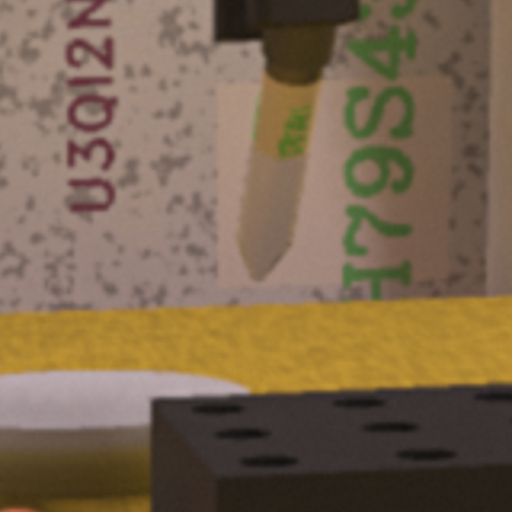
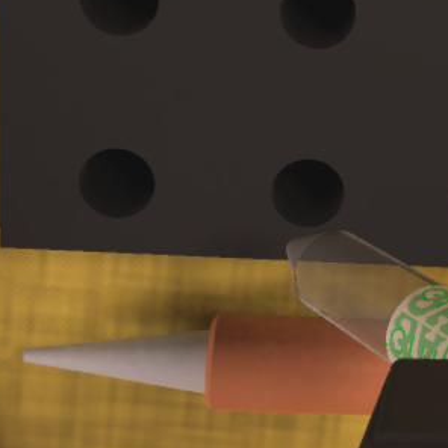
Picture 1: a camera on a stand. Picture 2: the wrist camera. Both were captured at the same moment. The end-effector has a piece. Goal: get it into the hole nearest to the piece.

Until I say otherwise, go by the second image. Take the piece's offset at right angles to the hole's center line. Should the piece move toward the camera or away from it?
away

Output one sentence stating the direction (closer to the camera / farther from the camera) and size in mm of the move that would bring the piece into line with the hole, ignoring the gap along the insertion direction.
Move it 2.7 mm farther from the camera.

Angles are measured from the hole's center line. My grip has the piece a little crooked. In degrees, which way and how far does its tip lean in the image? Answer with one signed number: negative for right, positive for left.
31°

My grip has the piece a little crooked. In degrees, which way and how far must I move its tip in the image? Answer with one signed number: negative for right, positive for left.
-31°

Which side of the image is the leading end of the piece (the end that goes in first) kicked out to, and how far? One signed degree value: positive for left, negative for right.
31°
